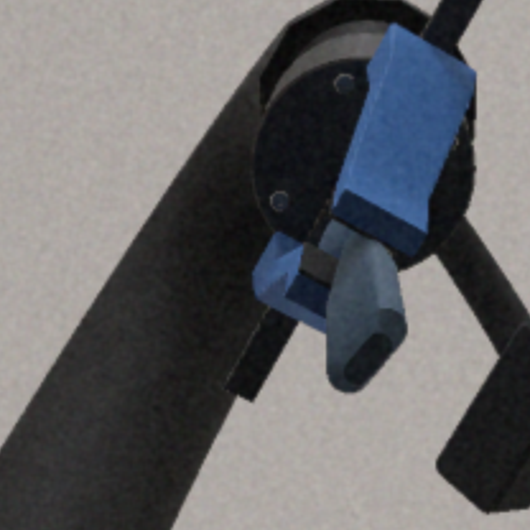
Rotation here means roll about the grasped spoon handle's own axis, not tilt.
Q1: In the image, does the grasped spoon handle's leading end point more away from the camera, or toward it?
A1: Toward

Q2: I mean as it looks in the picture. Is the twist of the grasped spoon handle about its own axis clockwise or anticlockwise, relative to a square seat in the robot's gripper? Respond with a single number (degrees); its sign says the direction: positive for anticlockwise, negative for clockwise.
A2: -10

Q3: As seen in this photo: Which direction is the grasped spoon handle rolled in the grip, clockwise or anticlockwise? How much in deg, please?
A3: Clockwise, 10°
